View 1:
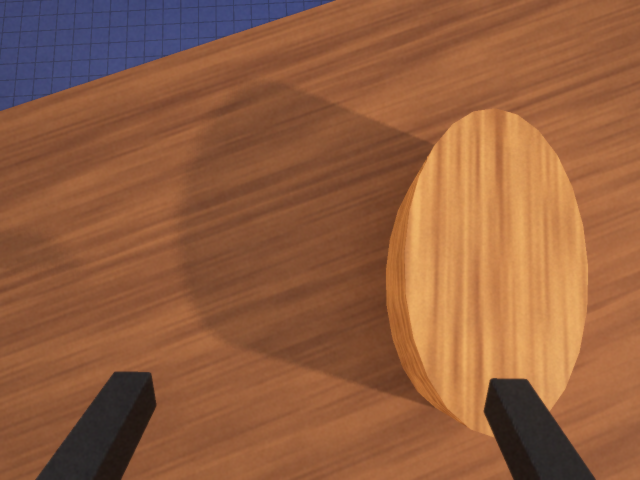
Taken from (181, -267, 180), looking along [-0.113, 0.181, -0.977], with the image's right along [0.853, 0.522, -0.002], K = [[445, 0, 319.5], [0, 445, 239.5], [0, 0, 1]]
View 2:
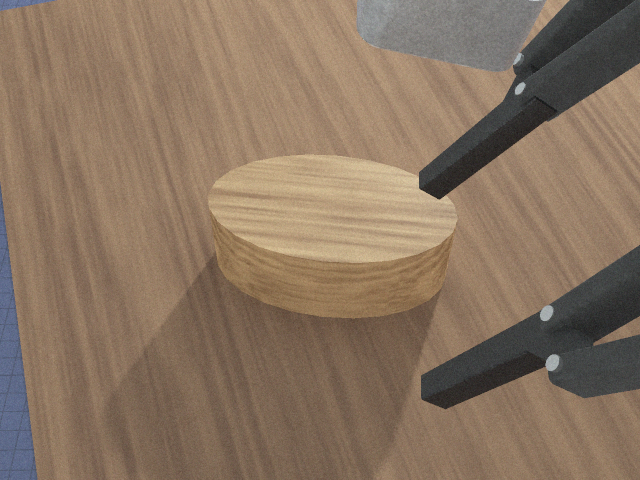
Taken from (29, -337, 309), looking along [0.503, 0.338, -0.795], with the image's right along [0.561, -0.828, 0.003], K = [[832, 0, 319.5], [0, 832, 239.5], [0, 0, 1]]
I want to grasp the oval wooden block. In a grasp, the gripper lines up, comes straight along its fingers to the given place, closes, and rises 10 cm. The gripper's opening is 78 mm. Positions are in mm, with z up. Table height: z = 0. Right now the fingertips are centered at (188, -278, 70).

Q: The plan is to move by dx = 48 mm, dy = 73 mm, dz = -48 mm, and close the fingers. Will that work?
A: No

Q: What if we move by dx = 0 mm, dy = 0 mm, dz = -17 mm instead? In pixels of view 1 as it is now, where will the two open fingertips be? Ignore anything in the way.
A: (176, 382) and (463, 388)

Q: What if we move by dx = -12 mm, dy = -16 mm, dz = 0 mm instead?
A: (71, 424) and (408, 430)

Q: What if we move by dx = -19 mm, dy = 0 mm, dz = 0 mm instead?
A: (89, 346) and (413, 351)

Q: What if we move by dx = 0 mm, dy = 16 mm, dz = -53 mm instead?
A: (234, 332) and (452, 336)

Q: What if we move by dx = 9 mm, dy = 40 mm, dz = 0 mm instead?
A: (279, 267) and (593, 273)

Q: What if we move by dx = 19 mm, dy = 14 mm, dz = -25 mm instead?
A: (266, 371) and (535, 376)
